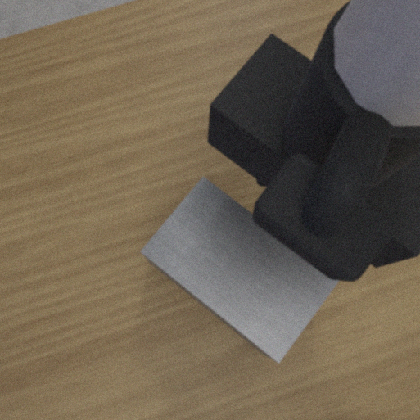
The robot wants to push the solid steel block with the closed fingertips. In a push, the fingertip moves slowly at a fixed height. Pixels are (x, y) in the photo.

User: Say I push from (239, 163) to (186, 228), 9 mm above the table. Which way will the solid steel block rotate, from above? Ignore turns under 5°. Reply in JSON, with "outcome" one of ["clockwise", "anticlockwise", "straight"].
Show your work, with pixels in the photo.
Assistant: In the photo, it goes mostly down.
The center of mass is at (235, 270).
The push's line passes left of the center of mass.
Pushing down, left of the center of mass, turns it counterclockwise.
Answer: {"outcome": "anticlockwise"}
